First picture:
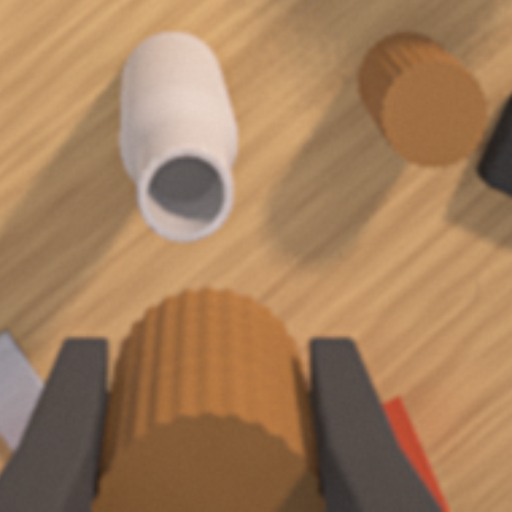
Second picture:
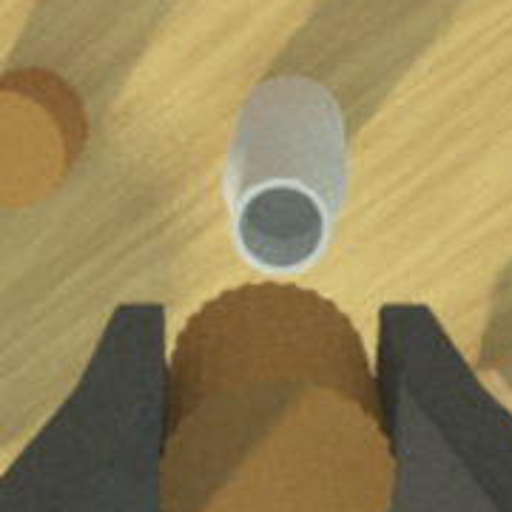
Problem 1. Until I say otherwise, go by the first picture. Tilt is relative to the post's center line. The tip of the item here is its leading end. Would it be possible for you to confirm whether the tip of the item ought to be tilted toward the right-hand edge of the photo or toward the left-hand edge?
It ought to be tilted toward the left-hand edge.
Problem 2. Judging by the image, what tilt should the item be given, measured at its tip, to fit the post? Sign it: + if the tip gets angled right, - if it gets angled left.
-4°
